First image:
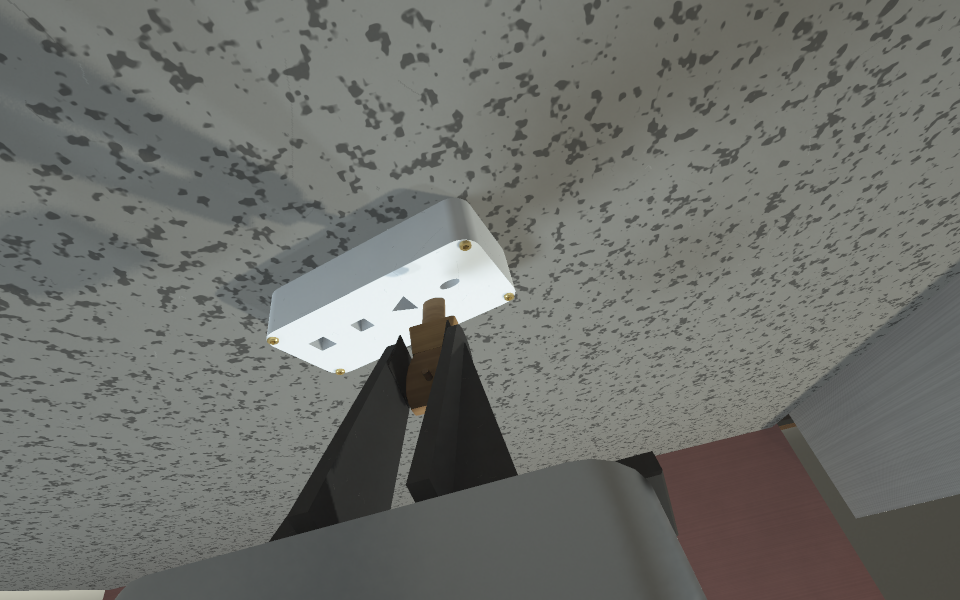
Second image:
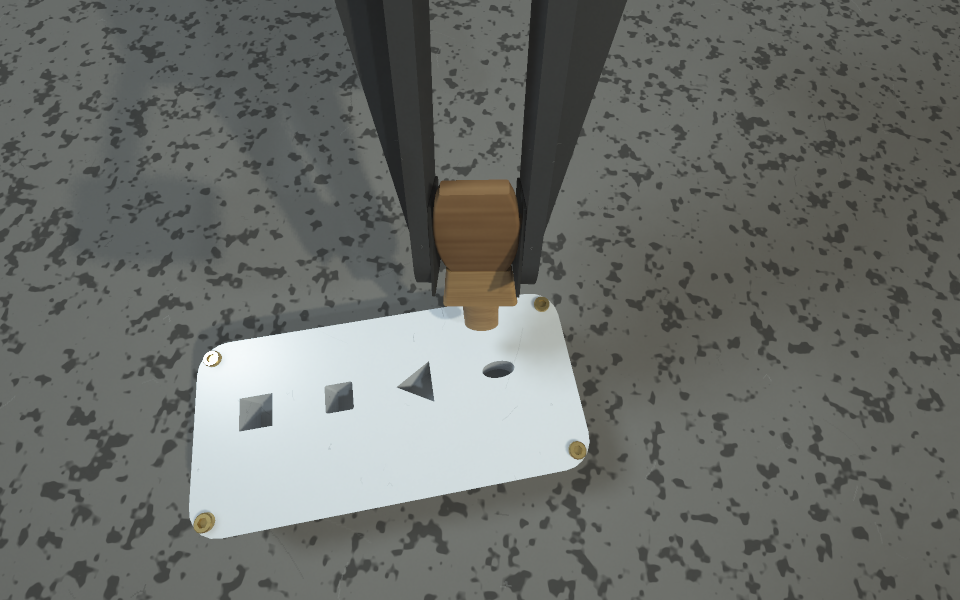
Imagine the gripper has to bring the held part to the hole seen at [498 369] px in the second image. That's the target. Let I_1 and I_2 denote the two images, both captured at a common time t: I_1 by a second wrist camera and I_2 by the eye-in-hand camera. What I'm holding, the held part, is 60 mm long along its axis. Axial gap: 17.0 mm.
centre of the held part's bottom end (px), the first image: (434, 302)
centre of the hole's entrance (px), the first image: (449, 284)
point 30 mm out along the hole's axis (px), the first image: (458, 331)
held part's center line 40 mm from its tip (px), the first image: (432, 366)
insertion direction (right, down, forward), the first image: [-0.18, -0.79, 0.59]
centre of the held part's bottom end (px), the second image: (481, 324)
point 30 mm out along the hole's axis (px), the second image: (503, 350)
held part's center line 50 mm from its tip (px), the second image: (476, 219)
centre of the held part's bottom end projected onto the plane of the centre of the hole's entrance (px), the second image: (480, 337)
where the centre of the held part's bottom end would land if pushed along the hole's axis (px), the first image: (430, 275)
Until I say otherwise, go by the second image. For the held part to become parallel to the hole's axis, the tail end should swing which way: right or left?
right
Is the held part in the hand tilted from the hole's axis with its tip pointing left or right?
right
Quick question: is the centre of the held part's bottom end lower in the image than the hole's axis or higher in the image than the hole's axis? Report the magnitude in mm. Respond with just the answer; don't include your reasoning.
higher, 12 mm
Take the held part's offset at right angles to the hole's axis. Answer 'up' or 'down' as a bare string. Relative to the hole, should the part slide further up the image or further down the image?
down
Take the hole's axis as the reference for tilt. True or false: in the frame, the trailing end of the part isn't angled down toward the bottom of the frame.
True
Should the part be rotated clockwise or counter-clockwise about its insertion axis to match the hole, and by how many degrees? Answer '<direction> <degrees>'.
counter-clockwise 11
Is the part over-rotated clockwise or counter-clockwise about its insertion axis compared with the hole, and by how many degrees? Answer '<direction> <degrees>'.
clockwise 11
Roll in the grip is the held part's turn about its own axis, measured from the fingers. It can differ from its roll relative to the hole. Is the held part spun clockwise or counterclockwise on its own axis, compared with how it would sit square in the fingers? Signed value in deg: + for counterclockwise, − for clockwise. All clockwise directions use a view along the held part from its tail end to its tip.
0
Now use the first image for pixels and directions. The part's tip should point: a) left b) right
a
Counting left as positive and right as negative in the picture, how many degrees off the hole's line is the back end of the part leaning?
6°
